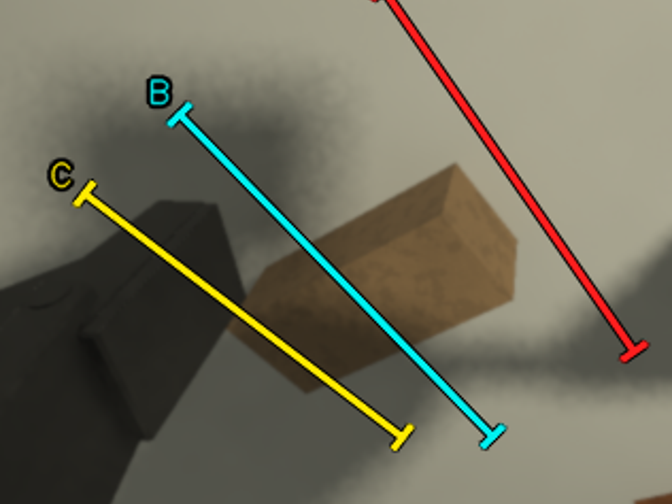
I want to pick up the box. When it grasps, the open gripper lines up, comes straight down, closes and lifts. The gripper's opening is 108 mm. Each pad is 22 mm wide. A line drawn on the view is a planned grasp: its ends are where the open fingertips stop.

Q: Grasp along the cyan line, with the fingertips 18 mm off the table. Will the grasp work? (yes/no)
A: yes
